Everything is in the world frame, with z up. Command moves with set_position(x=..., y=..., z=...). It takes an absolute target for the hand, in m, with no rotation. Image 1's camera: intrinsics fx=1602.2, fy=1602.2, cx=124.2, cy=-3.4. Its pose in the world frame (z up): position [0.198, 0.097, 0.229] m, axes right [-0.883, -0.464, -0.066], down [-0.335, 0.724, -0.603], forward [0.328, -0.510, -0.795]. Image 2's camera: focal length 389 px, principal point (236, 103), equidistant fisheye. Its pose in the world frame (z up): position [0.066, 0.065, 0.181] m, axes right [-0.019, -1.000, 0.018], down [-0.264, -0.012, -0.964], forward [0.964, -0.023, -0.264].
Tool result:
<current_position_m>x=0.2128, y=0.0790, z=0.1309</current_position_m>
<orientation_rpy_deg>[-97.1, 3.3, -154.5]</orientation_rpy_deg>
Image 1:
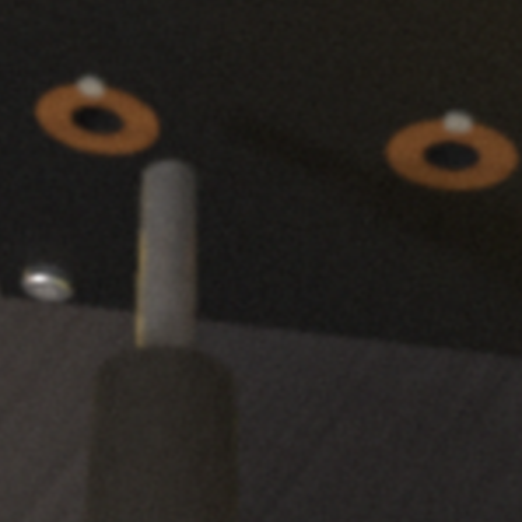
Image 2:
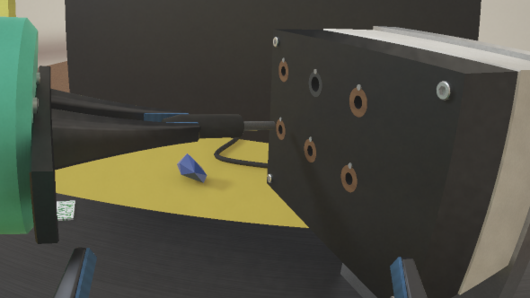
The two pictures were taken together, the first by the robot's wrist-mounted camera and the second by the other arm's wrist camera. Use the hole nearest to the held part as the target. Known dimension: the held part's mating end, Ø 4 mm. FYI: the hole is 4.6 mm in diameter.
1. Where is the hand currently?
x=0.2128, y=0.0790, z=0.1309
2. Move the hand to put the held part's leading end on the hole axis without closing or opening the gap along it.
set_position(x=0.2196, y=0.0813, z=0.1259)
